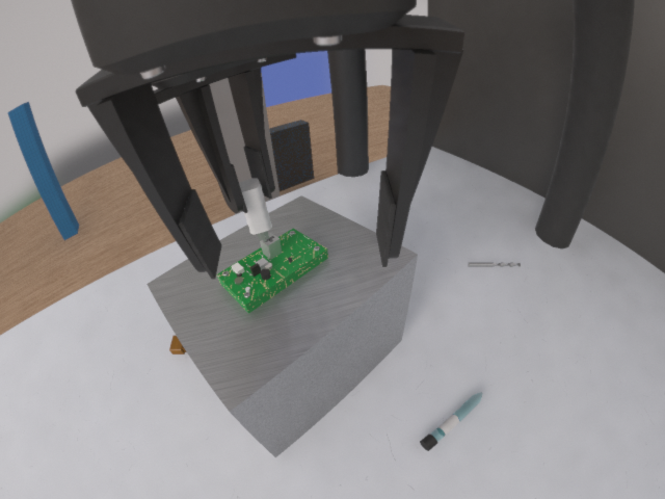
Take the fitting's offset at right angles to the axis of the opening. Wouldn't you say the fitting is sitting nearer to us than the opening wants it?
Yes

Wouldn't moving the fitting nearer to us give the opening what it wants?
No

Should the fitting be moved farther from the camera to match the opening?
Yes

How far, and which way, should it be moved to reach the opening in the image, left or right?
3 mm right

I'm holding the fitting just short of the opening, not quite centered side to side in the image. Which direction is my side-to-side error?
Leftward.

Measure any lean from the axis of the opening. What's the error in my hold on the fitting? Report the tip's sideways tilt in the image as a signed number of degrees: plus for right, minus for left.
3°

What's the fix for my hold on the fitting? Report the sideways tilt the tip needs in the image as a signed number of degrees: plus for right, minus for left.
-3°
